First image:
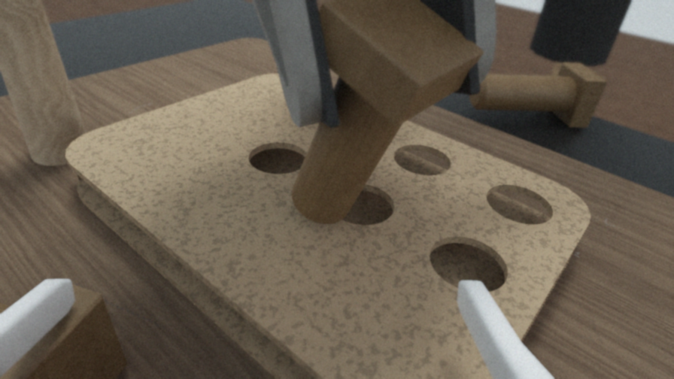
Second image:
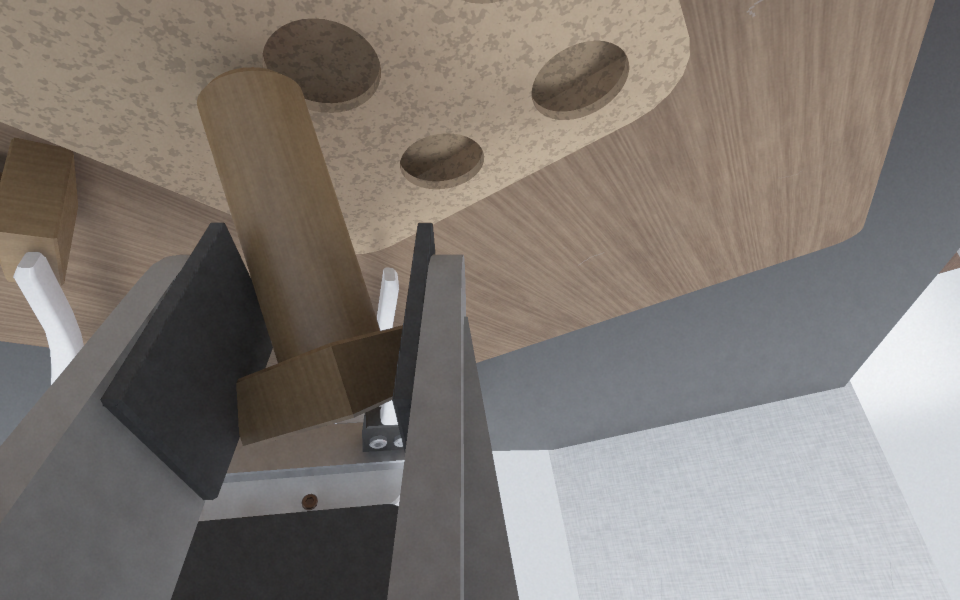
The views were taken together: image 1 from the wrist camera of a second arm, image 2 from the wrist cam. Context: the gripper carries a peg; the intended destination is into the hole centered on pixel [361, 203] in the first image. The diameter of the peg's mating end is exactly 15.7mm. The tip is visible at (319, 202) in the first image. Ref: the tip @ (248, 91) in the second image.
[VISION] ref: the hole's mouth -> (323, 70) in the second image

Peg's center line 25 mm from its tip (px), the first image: (352, 137)
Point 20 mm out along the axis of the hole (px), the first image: (369, 138)
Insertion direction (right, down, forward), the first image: [-0.07, 0.80, 0.59]
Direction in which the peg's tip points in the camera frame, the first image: [-0.32, 0.59, 0.74]
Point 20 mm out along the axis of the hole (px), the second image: (329, 171)
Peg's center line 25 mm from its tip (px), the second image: (296, 238)
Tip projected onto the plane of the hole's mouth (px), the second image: (249, 80)
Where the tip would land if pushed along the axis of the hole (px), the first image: (318, 209)
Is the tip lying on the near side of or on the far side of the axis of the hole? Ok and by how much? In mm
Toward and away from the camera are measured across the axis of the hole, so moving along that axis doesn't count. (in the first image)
Near side, 4.4 mm
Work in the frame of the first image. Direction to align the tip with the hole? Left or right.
Right
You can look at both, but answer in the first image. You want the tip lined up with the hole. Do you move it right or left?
Right
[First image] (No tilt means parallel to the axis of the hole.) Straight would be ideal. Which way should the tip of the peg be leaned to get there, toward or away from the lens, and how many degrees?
Toward the lens, 14°
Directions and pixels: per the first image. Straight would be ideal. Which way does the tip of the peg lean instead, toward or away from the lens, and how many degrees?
Away from the lens, 14°
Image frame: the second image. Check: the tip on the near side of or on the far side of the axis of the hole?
Far side
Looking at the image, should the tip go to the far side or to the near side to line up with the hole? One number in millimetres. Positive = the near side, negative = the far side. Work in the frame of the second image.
4.1
